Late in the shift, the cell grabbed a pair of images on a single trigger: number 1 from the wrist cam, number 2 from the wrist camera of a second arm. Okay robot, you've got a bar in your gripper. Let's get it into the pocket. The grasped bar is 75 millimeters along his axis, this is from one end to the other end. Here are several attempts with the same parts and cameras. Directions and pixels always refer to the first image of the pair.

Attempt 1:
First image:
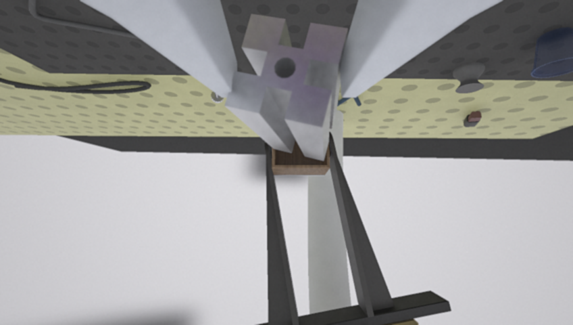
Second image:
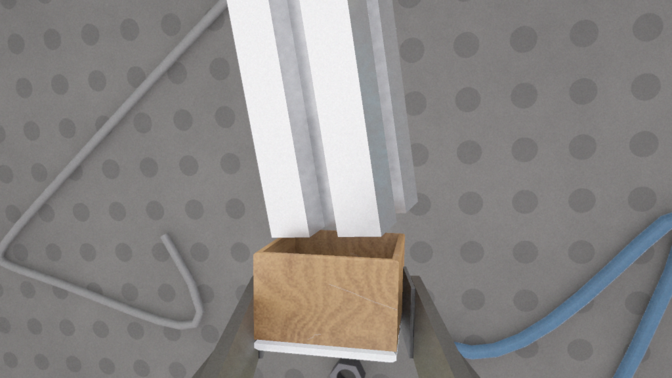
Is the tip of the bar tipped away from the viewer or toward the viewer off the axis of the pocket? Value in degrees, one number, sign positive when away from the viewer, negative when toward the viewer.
+9
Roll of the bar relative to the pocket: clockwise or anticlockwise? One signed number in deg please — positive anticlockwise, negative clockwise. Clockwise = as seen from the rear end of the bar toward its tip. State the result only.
-16
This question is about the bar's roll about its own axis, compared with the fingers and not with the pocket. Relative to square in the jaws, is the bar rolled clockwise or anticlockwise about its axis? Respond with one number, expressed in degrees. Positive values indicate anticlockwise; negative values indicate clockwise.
-15
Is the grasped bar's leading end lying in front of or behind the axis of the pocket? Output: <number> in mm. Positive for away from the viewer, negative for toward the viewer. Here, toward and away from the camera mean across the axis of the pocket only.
+4.7
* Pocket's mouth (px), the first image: [300, 140]
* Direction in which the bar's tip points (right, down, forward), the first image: [0.15, 0.12, 0.98]
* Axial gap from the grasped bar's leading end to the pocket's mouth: 5.6 mm

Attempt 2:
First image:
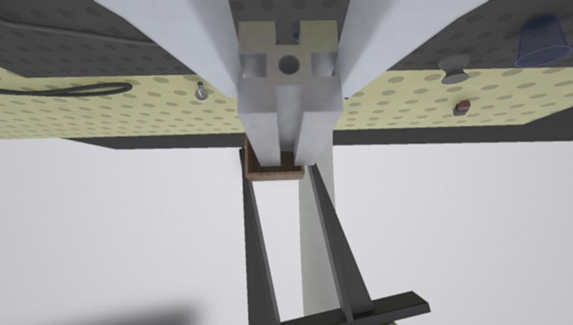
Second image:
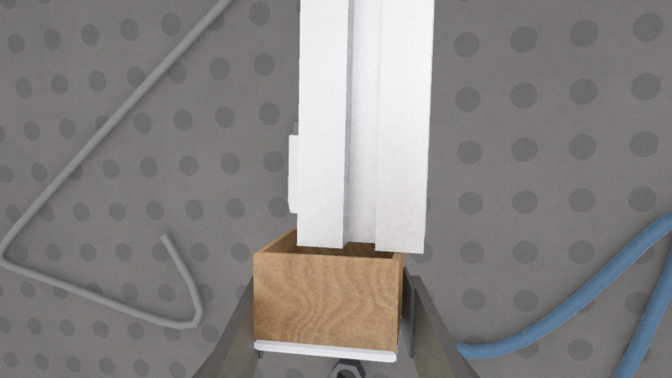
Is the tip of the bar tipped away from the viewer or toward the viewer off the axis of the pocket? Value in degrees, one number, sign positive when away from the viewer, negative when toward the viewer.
0
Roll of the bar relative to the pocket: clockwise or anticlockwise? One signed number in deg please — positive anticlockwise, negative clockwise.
-1
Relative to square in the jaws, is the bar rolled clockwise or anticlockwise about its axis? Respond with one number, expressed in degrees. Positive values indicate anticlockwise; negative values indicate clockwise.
+1
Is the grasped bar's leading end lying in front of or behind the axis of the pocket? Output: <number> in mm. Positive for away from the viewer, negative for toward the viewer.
+2.6
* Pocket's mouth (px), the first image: [274, 146]
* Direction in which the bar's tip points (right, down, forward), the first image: [-0.01, 0.21, 0.98]
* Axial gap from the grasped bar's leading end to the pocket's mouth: 1.0 mm

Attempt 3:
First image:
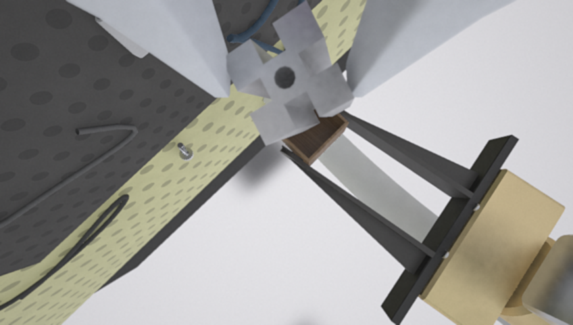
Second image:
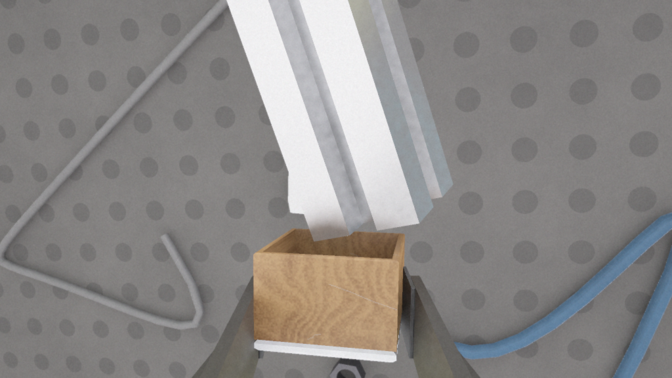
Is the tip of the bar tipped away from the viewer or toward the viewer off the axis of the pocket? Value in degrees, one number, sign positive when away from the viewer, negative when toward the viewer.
+19
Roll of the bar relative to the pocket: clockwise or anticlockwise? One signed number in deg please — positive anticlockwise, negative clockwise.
-19
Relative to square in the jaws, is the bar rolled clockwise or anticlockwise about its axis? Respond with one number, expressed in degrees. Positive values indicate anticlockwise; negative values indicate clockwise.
+28
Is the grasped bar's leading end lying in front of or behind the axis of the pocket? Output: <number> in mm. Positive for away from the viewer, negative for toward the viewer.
+13.6
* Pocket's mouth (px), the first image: [308, 123]
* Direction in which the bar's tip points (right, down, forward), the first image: [0.22, -0.18, 0.96]
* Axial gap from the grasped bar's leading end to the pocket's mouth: 7.4 mm
